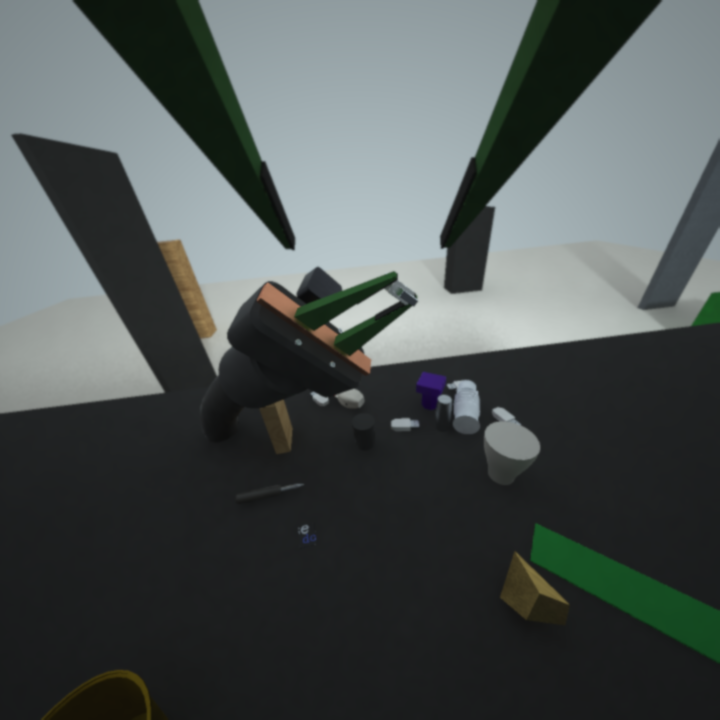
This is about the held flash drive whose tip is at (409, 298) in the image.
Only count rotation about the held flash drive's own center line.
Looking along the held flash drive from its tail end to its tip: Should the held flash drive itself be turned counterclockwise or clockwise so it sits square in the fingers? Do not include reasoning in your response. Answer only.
counterclockwise
